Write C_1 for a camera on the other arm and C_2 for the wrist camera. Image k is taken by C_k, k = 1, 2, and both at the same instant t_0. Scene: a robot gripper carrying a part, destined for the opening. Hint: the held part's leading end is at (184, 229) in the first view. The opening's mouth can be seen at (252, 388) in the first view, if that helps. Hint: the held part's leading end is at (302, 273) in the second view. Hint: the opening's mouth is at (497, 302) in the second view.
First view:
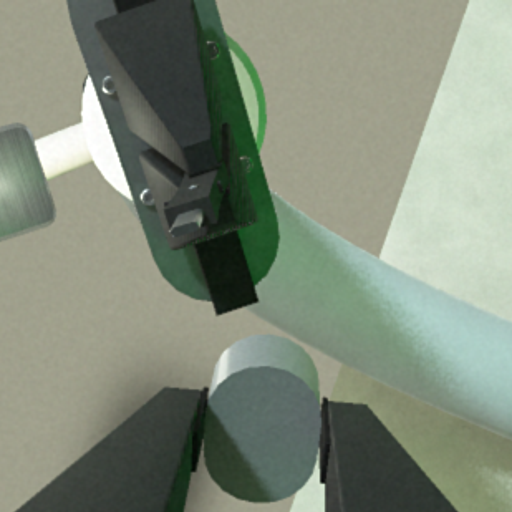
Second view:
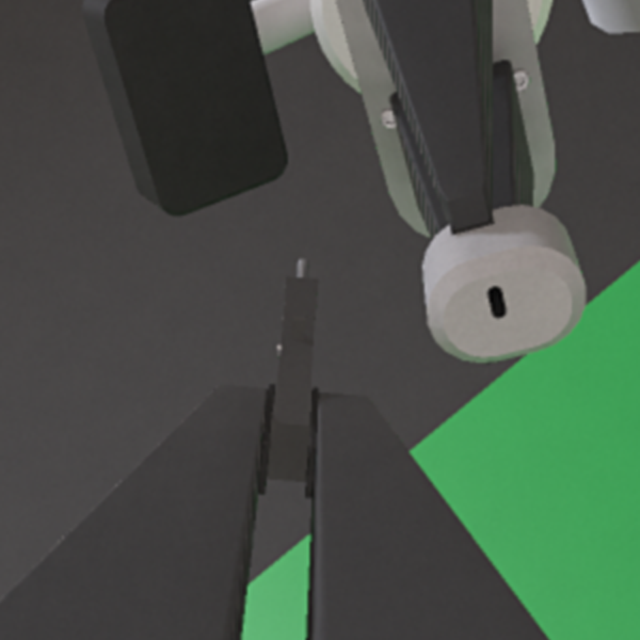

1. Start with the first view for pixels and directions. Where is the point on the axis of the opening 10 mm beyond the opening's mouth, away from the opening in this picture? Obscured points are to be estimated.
(254, 366)

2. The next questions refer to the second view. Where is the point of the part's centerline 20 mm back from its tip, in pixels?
(297, 344)

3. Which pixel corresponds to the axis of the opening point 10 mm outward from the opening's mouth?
(504, 337)

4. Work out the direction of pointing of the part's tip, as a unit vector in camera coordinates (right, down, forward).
[0.06, -0.59, 0.80]

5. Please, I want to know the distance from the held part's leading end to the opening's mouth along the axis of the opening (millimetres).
0.2 mm

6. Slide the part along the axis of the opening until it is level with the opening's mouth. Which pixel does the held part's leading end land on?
(302, 272)

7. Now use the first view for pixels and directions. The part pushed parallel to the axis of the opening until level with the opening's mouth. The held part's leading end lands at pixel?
(184, 229)

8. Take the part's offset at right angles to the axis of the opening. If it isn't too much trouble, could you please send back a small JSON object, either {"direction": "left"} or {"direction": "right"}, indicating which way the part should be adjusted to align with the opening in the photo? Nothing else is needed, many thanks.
{"direction": "right"}

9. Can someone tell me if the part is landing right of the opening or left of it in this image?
It's landing left of it.

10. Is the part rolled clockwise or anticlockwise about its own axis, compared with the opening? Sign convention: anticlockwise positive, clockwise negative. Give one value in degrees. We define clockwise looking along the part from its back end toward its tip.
-21.1

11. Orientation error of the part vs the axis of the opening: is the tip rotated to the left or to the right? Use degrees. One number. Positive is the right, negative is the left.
0.0

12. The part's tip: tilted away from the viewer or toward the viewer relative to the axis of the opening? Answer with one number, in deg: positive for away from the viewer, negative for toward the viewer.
0.0

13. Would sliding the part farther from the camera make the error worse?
No
